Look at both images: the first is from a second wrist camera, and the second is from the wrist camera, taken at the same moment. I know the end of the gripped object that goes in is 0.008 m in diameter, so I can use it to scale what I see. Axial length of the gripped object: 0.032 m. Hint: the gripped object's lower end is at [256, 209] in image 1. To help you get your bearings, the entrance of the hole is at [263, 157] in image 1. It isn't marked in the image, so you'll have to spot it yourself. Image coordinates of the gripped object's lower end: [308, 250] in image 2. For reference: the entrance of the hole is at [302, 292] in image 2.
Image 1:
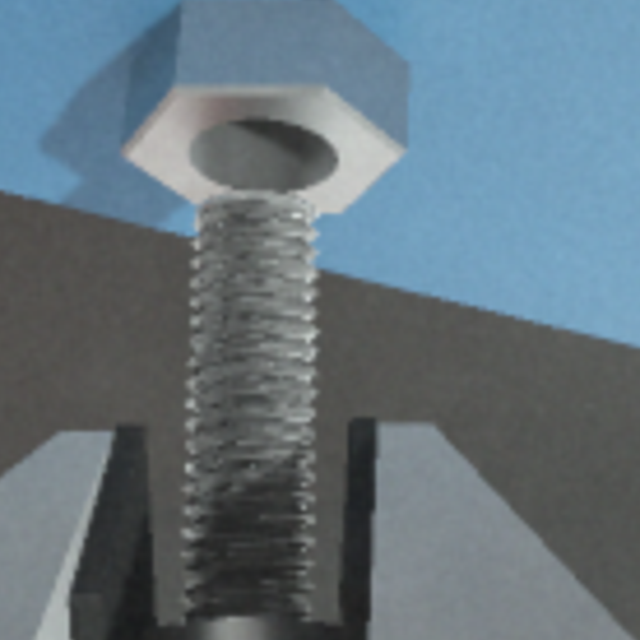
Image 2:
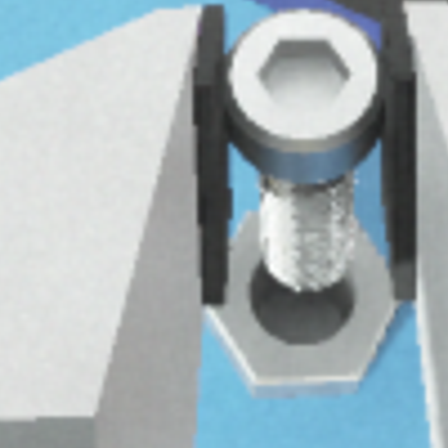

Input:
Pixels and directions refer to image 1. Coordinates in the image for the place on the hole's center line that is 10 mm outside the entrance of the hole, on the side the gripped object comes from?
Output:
[251, 301]

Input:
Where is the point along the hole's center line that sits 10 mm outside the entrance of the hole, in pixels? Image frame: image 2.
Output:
[305, 264]

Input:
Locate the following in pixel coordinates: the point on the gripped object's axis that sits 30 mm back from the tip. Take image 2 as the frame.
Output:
[304, 86]

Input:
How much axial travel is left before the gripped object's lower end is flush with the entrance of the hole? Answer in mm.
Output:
2 mm

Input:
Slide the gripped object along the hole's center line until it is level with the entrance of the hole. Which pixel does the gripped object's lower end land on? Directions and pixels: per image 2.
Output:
[307, 256]

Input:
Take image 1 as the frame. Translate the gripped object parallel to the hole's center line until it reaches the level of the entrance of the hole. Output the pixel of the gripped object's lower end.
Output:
[258, 182]

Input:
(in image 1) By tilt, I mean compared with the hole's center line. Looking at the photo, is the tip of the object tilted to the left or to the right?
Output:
To the left.

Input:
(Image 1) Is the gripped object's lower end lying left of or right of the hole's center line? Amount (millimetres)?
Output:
0 mm

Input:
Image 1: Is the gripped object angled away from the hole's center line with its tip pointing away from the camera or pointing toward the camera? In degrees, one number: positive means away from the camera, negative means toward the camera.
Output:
-9

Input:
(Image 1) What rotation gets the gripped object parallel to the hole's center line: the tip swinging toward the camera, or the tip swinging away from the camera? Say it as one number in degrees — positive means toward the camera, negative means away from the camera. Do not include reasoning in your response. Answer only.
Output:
-9

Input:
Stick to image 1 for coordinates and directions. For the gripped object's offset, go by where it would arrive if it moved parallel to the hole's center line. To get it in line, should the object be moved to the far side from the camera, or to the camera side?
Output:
To the camera side, 3 mm.

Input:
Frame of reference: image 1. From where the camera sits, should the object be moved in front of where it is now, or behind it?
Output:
in front

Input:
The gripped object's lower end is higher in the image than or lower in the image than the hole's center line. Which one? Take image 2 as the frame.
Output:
higher

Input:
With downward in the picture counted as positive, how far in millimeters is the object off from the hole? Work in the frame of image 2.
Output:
-3 mm
